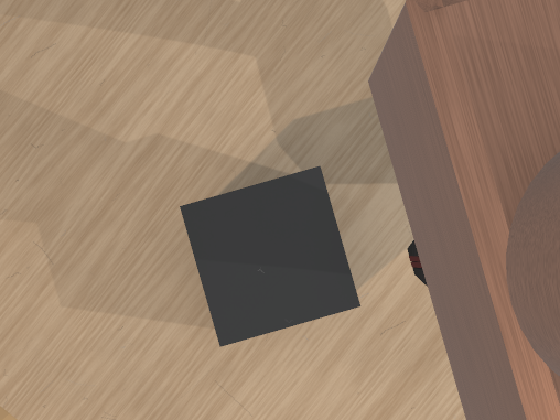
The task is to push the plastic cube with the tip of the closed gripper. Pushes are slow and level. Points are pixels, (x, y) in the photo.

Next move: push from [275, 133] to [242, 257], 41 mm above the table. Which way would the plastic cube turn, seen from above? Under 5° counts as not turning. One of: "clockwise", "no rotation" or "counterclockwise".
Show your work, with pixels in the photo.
In the photo, it goes mostly down.
The center of mass is at [271, 256].
The push's line passes left of the center of mass.
Pushing down, left of the center of mass, turns it counterclockwise.
Answer: counterclockwise
